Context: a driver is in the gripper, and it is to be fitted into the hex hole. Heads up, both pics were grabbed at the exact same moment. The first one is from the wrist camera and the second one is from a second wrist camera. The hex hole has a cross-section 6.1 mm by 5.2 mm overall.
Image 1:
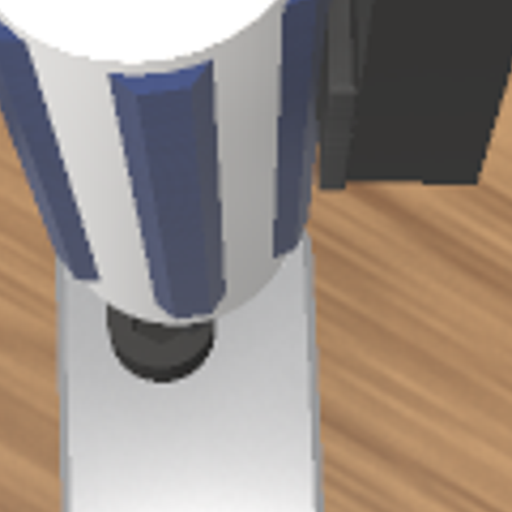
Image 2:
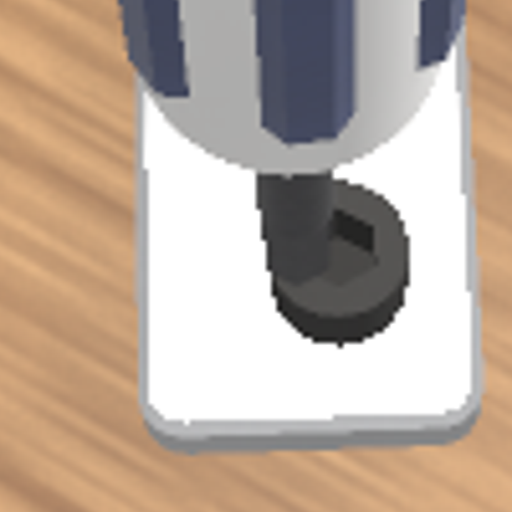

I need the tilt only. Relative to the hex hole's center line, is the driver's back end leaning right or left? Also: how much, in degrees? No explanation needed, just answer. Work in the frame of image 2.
1 deg right
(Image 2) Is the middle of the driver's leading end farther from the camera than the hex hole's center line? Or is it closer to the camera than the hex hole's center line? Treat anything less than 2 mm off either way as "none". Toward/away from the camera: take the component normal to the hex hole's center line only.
none
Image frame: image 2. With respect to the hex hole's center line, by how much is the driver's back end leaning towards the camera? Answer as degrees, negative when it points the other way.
-1
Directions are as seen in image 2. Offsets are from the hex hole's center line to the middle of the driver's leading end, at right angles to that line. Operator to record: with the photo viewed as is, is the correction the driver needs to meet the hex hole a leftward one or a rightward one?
Rightward
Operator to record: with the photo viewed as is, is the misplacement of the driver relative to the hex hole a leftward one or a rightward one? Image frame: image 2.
Leftward
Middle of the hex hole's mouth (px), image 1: [160, 313]
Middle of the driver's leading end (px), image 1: [191, 307]
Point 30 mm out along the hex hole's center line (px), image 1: [151, 231]
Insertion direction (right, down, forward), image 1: [0.00, 0.14, 0.99]
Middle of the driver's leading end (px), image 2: [297, 253]
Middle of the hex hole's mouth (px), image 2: [337, 247]
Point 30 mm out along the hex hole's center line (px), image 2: [331, 86]
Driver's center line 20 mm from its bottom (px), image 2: [293, 146]
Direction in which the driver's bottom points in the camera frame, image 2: [-0.01, 0.34, 0.94]
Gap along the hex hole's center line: 0 mm
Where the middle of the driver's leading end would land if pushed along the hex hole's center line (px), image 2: [297, 254]
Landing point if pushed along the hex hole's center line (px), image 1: [191, 308]
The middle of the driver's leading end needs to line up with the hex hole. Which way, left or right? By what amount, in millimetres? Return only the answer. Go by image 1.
3 mm left
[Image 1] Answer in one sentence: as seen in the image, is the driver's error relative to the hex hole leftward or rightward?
Its error is rightward.
